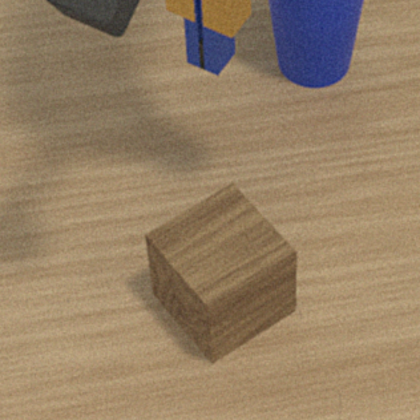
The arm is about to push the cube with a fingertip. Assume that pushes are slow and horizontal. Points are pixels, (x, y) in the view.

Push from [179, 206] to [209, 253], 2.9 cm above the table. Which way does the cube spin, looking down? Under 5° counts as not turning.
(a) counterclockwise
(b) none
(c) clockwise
b
